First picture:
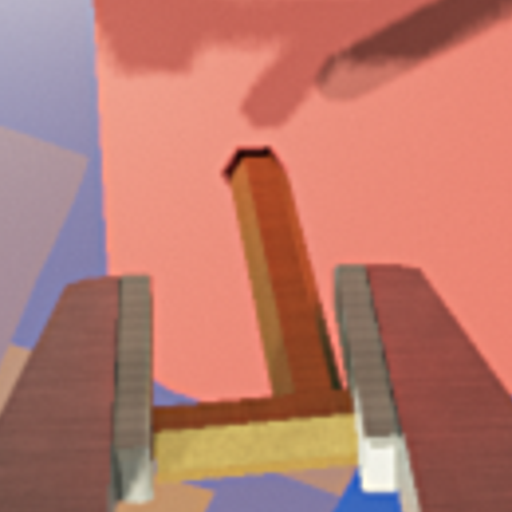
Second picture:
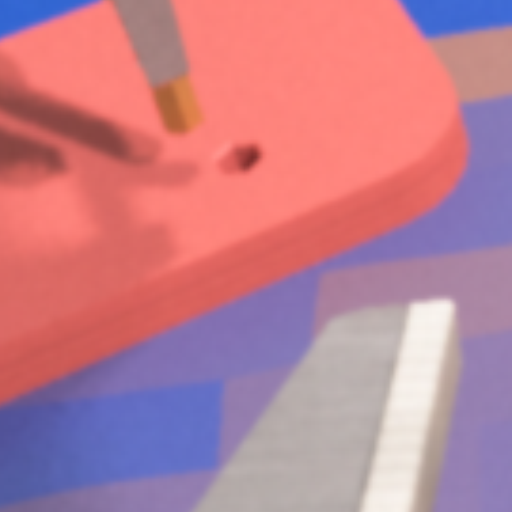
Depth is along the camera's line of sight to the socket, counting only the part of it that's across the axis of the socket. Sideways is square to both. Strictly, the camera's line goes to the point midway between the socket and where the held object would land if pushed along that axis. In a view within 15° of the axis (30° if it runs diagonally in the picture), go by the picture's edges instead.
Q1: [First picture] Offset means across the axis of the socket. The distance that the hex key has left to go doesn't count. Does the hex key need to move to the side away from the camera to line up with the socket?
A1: Yes
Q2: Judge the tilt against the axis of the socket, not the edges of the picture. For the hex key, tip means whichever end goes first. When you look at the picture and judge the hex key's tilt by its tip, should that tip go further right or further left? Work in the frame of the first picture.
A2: The tip should go further right.
